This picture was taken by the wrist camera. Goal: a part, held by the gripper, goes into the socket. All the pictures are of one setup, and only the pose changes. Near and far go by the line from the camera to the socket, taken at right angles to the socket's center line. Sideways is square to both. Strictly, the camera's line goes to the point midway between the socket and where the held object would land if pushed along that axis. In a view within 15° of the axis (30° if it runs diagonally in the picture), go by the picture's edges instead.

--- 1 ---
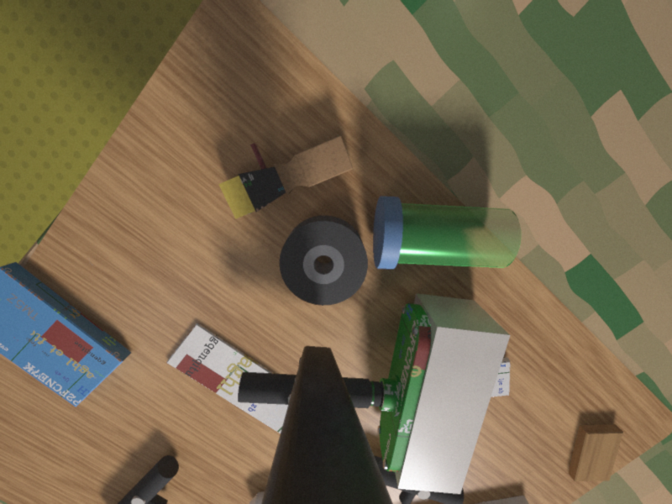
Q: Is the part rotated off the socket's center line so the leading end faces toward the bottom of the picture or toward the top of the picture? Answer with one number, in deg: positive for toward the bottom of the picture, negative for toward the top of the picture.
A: -3
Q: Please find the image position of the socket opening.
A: [381, 393]
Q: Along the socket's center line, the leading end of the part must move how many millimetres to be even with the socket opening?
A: 3 mm

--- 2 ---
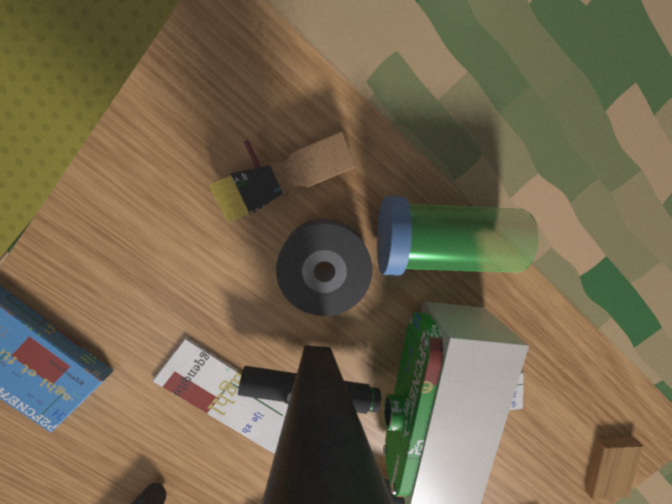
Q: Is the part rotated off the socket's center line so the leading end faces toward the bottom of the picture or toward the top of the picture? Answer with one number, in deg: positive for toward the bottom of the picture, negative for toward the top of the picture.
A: 3
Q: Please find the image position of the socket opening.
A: [387, 411]
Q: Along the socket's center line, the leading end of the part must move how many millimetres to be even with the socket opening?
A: 4 mm

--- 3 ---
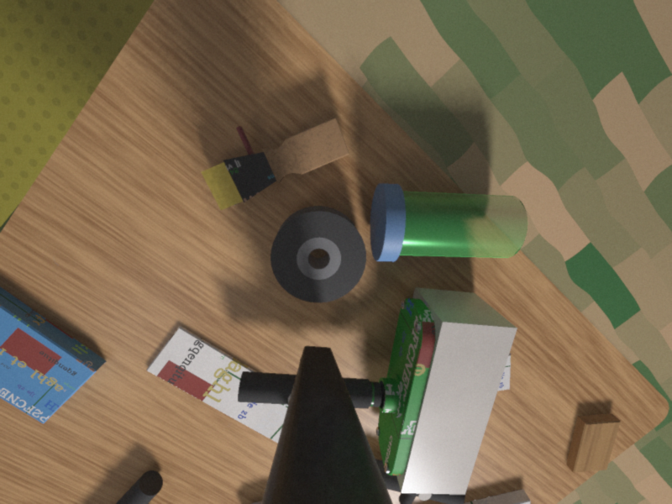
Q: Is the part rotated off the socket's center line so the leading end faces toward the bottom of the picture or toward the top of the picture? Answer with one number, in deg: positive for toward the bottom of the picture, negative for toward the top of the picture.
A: 0
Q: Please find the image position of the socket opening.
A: [381, 394]
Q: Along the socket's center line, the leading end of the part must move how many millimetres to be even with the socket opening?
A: 1 mm

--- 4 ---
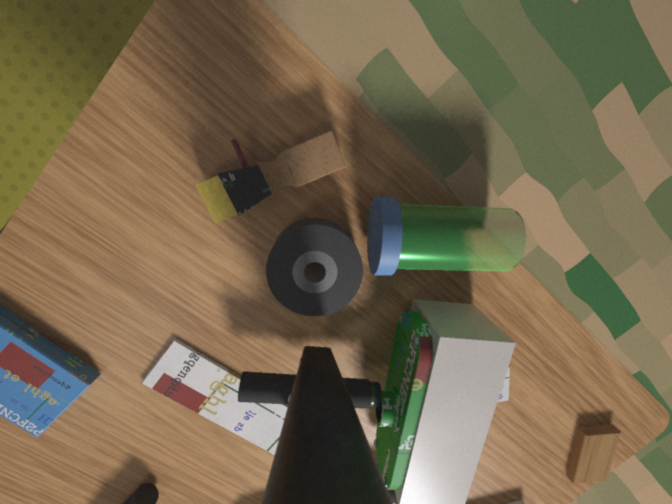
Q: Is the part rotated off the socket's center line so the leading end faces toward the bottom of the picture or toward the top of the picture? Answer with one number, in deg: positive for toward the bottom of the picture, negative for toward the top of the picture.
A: 0
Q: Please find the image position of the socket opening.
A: [378, 407]
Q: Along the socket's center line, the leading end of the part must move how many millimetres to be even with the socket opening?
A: 0 mm

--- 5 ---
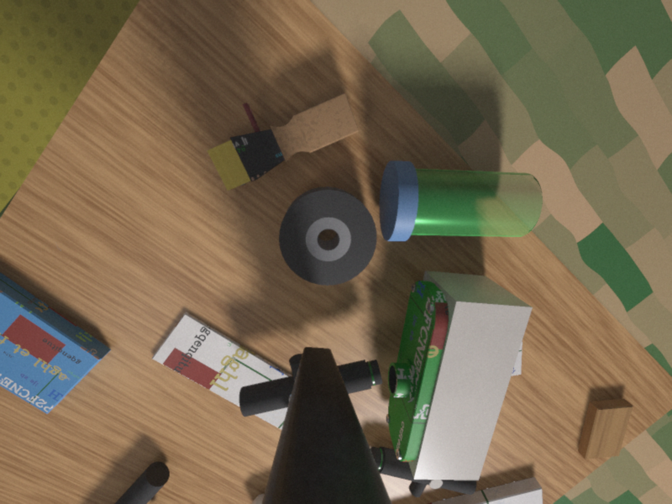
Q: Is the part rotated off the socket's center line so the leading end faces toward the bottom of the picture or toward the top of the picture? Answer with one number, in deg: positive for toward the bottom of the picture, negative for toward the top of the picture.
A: -14
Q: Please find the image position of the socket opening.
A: [392, 379]
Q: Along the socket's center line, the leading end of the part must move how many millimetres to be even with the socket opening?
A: 6 mm

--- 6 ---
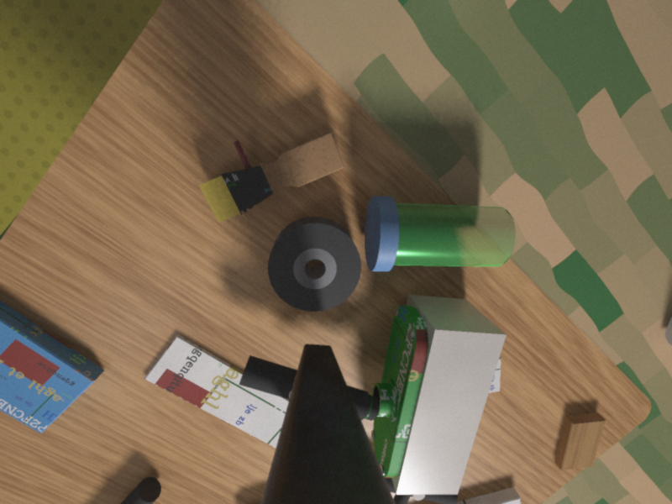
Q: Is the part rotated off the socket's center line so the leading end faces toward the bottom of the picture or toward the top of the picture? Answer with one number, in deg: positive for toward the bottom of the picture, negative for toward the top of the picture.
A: 13
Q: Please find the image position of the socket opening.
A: [376, 399]
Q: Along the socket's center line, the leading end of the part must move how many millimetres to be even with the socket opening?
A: 1 mm

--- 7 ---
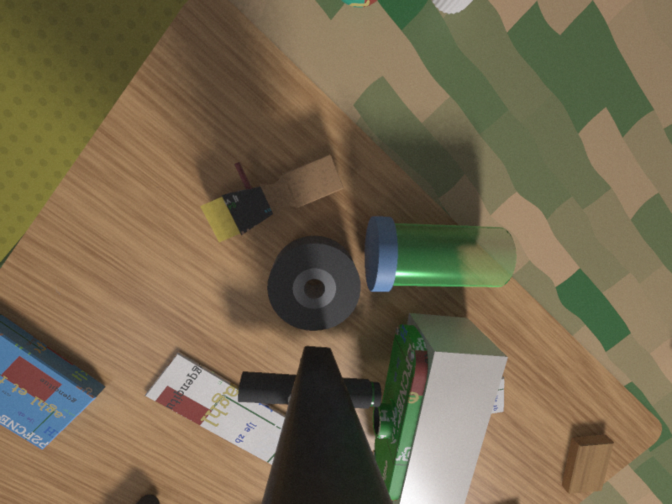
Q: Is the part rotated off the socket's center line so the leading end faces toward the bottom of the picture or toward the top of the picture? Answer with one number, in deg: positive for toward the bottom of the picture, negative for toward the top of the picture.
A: 0
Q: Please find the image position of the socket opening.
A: [376, 419]
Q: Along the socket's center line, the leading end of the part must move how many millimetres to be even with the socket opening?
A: 1 mm
